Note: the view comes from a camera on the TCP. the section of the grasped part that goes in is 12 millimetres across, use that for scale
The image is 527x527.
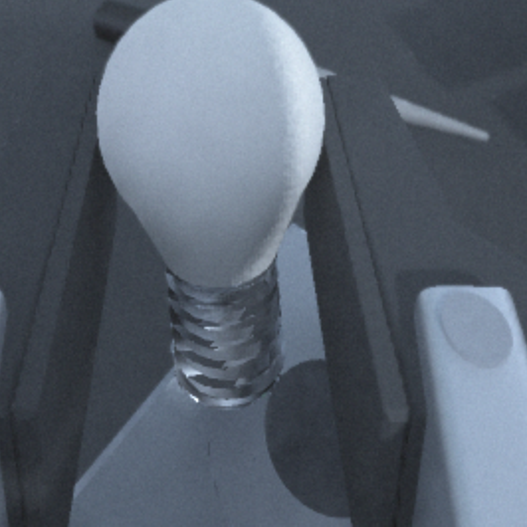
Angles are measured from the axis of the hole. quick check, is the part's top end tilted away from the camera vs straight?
yes
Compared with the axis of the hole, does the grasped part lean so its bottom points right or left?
right
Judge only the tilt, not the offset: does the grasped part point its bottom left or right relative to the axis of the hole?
right
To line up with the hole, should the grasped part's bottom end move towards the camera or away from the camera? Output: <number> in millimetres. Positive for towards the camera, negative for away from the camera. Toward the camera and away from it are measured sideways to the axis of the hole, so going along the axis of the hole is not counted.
2.3
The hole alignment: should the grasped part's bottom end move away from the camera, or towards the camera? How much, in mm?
2.3 mm towards
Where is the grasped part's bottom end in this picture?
x=229, y=362
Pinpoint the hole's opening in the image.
x=329, y=430
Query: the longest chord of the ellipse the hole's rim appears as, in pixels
163
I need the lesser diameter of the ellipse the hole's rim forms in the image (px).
127
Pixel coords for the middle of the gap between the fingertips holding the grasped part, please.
x=210, y=146
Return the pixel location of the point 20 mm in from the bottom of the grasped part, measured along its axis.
x=215, y=168
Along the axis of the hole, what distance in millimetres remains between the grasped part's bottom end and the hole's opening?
4.4 mm
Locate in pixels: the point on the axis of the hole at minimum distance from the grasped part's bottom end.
x=331, y=399
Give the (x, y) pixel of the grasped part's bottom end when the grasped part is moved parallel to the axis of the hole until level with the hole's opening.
x=229, y=392
